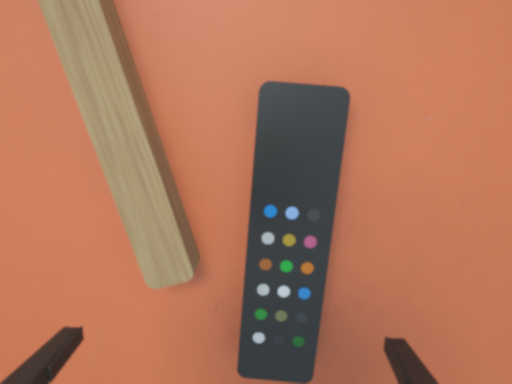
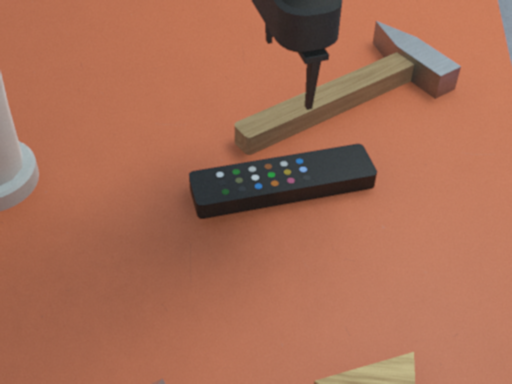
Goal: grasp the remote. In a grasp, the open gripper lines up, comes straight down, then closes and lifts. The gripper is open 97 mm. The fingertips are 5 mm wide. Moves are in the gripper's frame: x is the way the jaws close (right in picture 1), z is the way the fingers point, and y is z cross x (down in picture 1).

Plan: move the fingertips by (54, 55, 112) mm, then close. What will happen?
A finger hits the remote on the way in.
